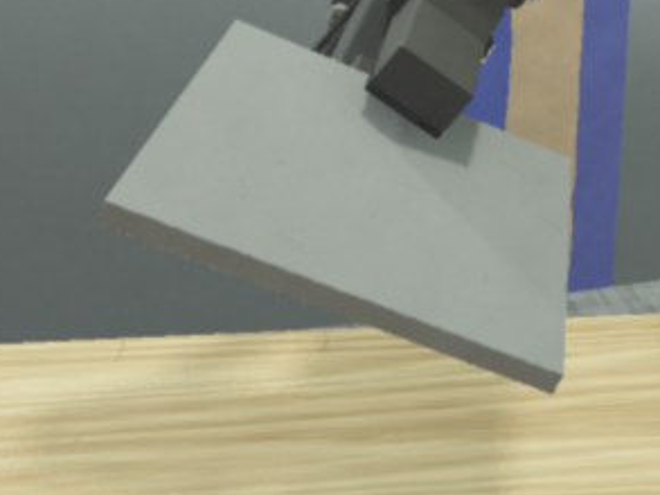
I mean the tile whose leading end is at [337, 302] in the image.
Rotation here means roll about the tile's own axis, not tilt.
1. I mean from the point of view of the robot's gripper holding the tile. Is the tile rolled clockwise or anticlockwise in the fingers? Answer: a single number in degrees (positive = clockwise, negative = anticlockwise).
13
